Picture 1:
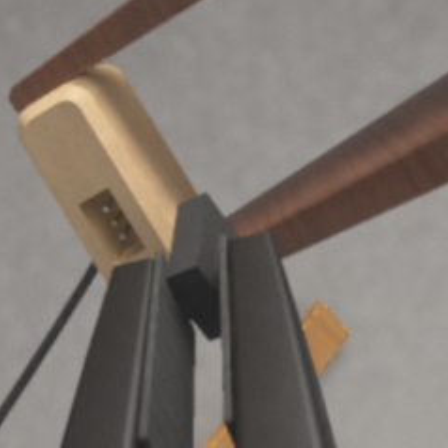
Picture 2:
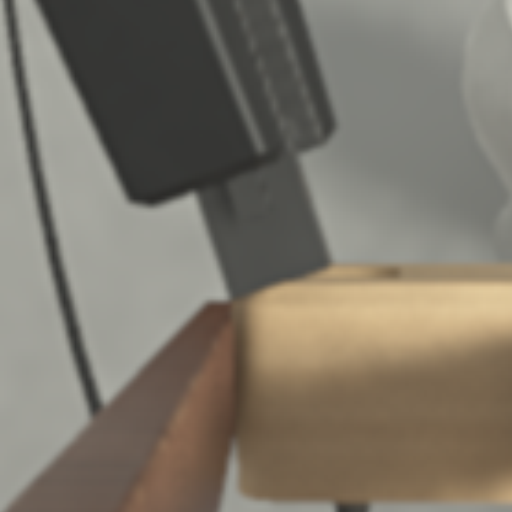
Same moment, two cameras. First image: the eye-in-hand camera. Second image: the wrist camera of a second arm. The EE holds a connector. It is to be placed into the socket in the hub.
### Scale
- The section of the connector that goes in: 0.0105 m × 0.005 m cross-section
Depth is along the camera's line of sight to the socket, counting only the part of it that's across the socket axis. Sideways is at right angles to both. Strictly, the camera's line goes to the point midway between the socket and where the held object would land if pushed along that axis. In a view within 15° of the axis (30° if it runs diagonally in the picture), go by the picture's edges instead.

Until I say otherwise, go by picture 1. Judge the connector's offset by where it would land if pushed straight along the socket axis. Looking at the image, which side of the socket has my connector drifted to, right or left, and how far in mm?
Right, 13.3 mm
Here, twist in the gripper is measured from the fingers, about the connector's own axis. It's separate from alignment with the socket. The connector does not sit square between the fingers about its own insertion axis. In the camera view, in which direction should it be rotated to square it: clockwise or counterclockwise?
Clockwise
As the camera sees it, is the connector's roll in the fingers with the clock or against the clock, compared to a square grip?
against the clock
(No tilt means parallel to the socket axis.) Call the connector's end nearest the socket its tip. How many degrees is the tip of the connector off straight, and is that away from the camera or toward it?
18°, toward the camera
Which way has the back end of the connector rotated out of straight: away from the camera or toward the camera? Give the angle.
Away from the camera, 18°
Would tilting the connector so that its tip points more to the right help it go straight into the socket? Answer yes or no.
yes
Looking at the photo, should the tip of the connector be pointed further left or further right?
It should be pointed further right.
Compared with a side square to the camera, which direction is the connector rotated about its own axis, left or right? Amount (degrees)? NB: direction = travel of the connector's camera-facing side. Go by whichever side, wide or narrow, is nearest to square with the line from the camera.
Left, 35°
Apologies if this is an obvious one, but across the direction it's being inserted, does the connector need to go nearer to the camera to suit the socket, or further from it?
further
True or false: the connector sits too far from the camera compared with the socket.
False
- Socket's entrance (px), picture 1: (111, 226)
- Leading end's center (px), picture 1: (210, 221)
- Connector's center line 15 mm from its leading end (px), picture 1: (203, 302)
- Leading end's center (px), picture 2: (282, 283)
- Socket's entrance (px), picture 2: (350, 272)
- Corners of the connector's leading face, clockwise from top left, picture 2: (229, 301), (238, 297), (334, 266), (329, 269)
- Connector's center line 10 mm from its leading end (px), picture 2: (252, 189)
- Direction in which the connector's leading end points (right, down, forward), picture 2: [0.31, 0.95, 0.06]
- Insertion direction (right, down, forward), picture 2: [0.00, 0.97, 0.23]
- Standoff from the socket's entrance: 2.0 mm
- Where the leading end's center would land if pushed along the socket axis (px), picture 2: (283, 302)
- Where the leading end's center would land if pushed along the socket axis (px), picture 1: (211, 217)
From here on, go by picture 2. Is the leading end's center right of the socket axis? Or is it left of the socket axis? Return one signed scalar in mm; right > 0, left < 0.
-7.2
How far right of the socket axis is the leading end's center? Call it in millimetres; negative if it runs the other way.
-7.2
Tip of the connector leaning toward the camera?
Yes
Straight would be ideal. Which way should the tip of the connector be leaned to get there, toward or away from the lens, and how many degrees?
Away from the lens, 11°
